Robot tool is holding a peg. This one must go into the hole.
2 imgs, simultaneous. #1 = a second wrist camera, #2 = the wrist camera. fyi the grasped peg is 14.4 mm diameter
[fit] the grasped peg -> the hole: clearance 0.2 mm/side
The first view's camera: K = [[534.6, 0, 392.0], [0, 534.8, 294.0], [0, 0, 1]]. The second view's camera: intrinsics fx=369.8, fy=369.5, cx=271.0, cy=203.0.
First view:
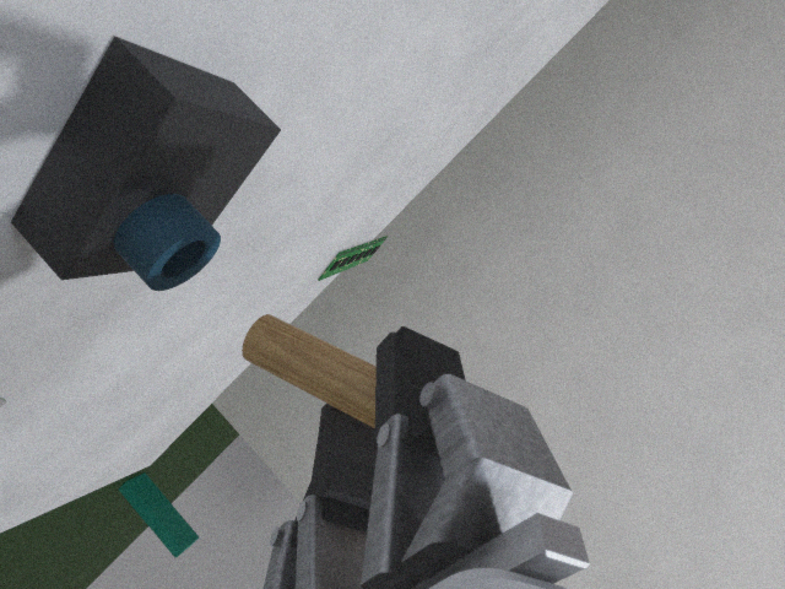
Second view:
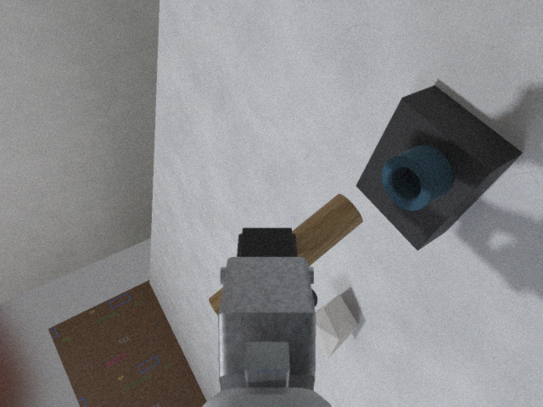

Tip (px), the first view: (259, 337)
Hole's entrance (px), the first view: (185, 260)
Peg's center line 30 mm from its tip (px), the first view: (349, 383)
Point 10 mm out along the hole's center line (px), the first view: (208, 285)
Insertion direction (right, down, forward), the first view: [-0.70, -0.71, 0.13]
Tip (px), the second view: (349, 208)
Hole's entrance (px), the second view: (404, 183)
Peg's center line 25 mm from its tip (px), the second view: (300, 249)
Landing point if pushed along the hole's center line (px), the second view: (402, 180)
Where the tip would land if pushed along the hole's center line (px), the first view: (188, 261)
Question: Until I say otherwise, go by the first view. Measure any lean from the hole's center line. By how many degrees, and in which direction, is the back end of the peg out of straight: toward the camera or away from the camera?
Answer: 16°, toward the camera
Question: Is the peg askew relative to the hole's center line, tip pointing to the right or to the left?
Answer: Left
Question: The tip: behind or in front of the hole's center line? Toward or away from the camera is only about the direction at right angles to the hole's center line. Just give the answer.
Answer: Behind
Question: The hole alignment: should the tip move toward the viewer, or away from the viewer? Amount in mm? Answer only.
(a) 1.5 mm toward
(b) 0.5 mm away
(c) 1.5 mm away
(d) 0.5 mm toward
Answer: a
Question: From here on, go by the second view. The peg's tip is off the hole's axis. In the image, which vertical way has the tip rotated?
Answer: Up
